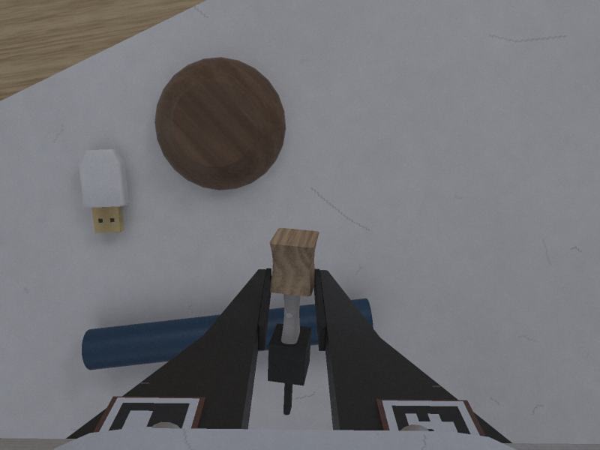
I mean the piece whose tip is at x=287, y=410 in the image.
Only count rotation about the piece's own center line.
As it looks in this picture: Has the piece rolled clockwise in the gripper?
Yes
